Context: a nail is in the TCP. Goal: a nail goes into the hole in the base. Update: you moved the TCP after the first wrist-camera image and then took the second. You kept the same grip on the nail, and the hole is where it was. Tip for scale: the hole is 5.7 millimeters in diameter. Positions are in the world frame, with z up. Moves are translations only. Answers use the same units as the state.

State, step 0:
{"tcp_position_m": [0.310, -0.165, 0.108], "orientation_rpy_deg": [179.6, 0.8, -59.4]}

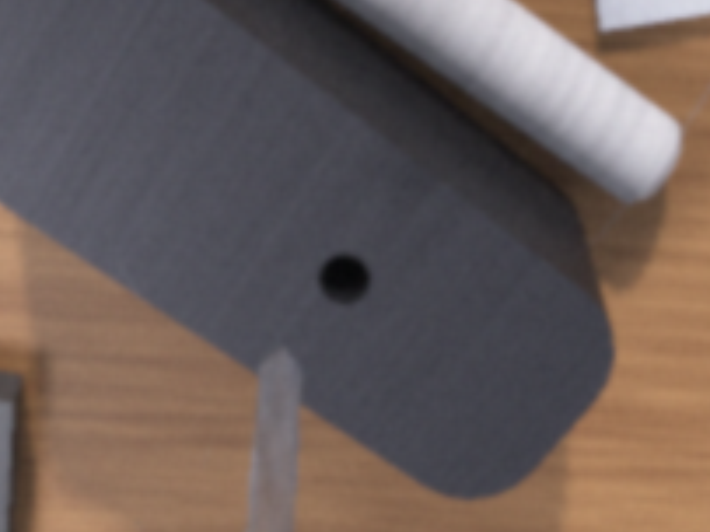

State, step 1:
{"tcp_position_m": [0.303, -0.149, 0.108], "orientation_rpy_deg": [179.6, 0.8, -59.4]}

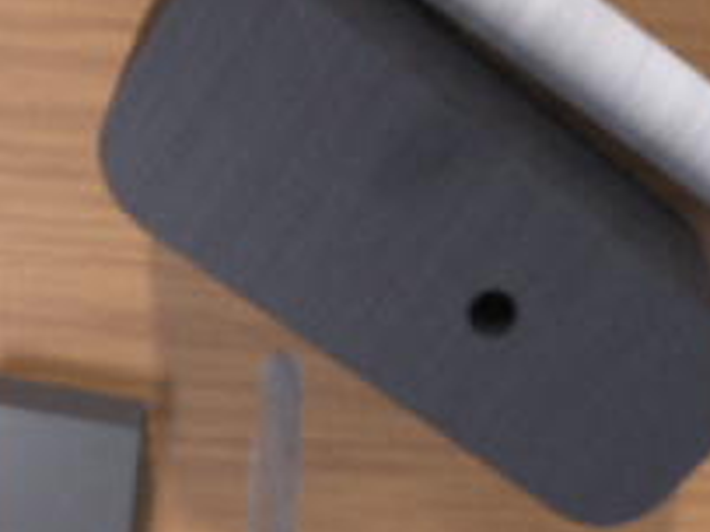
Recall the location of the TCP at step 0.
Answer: [0.310, -0.165, 0.108]
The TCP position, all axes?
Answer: [0.303, -0.149, 0.108]
